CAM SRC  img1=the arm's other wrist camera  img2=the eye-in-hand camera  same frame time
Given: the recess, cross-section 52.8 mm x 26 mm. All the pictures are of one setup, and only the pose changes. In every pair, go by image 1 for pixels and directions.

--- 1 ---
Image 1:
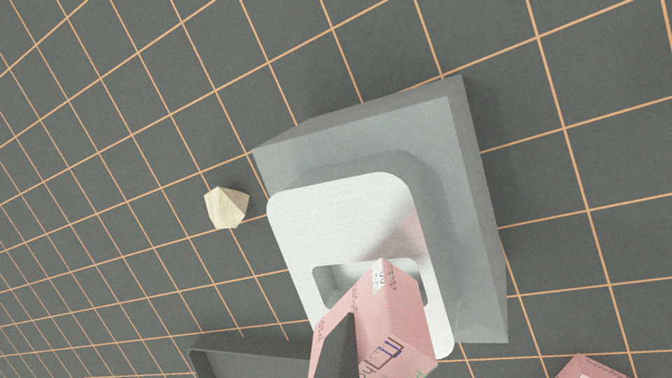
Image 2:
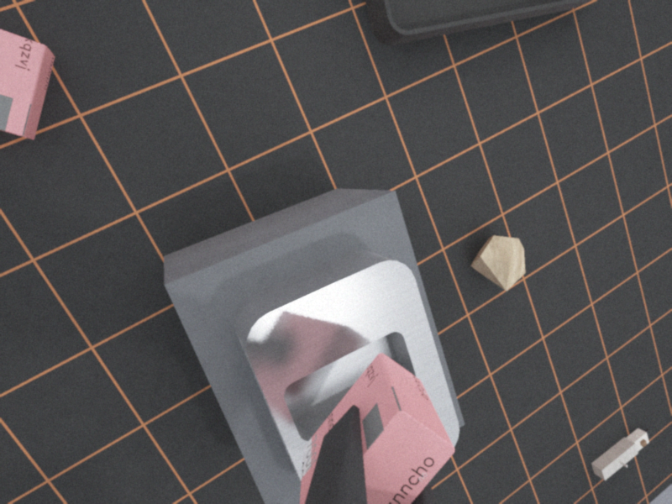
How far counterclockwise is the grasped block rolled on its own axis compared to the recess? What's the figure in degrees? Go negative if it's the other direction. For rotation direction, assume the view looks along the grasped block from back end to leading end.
33
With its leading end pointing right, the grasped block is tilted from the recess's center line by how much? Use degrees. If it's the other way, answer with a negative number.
-18
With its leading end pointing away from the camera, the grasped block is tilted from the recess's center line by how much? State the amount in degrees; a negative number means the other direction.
6
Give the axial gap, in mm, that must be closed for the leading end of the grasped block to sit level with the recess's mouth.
17 mm

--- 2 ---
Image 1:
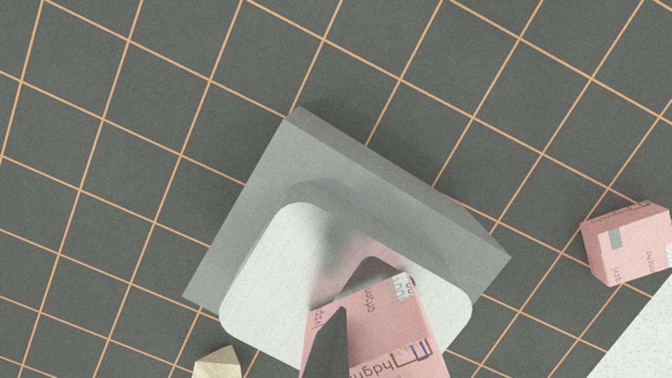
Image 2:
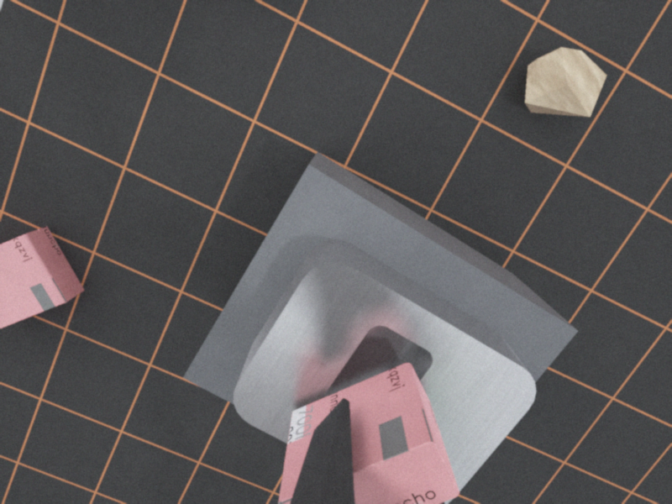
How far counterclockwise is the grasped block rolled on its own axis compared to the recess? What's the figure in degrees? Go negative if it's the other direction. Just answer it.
-32
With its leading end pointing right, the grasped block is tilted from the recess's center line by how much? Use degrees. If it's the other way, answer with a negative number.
0
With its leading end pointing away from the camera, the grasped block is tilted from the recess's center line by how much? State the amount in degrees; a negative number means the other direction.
0
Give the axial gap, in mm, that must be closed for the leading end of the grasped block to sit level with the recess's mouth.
3 mm

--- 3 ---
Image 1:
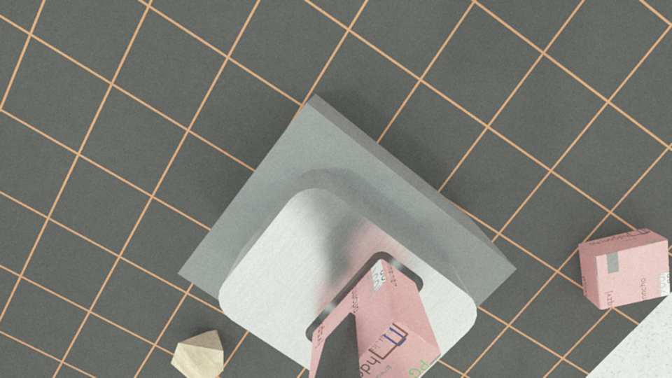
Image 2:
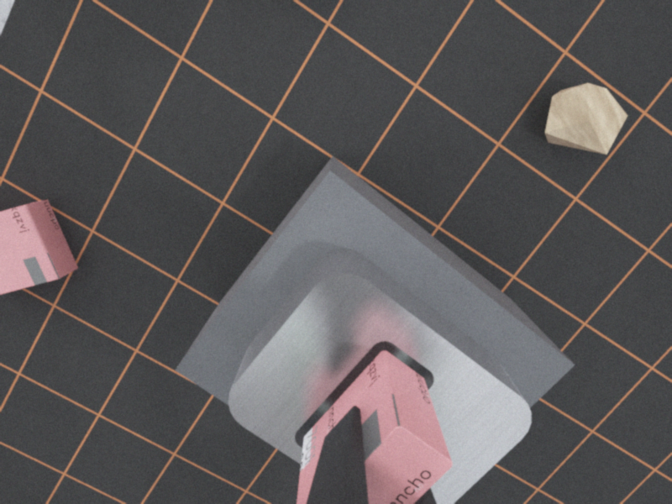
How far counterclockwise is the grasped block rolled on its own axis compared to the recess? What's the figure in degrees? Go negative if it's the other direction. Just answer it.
0
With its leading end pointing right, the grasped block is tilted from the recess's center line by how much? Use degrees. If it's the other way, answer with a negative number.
0
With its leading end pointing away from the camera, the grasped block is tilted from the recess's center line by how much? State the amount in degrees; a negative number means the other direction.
0
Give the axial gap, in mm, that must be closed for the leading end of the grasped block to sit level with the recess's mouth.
0 mm
